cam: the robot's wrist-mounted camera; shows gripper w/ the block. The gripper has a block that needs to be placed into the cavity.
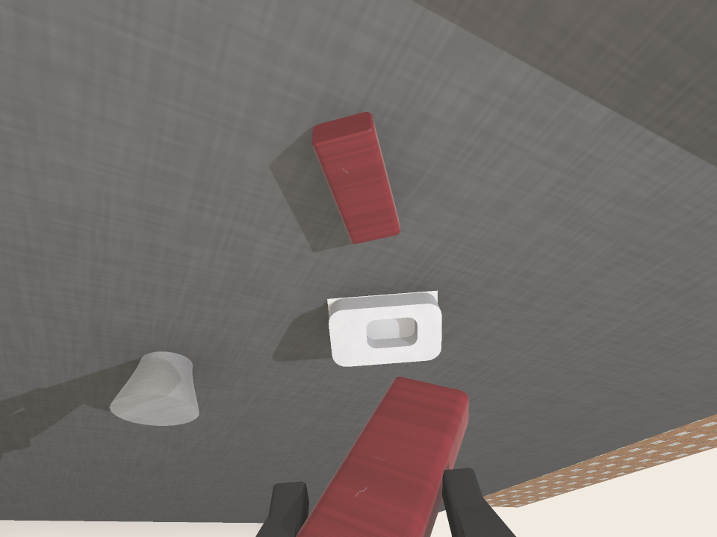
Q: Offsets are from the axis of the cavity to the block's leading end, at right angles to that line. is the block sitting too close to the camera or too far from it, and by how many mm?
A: too close to the camera, 37.0 mm
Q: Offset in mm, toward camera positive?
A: 37.0 mm
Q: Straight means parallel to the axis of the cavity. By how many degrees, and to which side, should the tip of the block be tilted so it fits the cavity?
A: 27° to the left
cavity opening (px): [392, 333]
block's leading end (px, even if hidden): [430, 399]
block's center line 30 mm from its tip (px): [387, 491]
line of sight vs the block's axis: 42°
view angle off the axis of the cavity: 33°
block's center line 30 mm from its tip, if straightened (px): [459, 502]
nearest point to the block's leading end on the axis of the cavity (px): [425, 501]
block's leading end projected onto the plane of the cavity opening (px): [392, 262]
